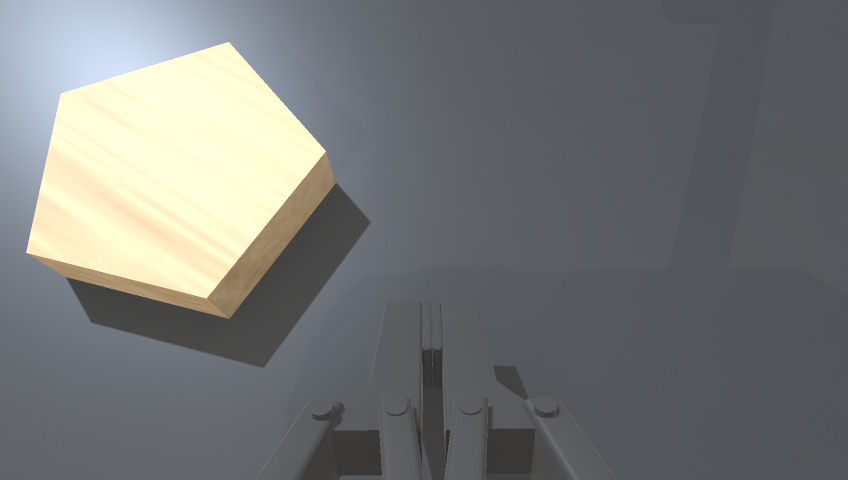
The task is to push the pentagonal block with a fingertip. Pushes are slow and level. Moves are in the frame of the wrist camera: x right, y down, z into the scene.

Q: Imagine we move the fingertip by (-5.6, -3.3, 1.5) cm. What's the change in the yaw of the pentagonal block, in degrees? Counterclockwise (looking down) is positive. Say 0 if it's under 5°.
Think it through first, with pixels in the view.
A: The push goes from (431, 321) to (237, 202).
In the view, it goes mostly left.
The center of mass is at (183, 176). Projected to the push's height, it's at (179, 172).
The push's line passes through the center of mass.
Pushing left, through the center of mass, slides it with almost no turn.
Answer: 0
